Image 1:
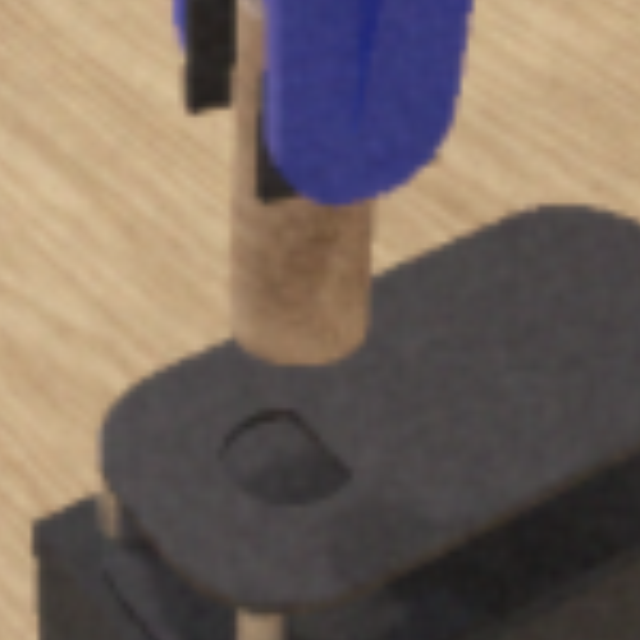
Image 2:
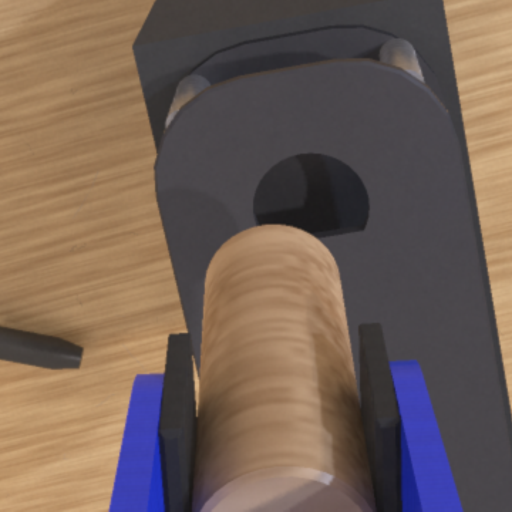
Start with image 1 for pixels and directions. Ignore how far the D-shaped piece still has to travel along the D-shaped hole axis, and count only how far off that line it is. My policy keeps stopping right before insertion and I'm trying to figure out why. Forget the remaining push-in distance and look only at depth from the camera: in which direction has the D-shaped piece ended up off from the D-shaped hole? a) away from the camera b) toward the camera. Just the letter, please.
b

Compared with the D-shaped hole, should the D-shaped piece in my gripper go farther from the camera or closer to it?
It should go farther from the camera.

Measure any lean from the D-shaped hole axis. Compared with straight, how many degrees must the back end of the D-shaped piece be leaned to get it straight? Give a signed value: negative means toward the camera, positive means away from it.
-4°

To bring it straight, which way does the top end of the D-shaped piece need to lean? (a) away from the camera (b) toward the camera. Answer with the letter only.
b

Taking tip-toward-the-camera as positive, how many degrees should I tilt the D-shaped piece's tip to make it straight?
-4 degrees

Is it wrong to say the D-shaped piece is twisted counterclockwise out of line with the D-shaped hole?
No
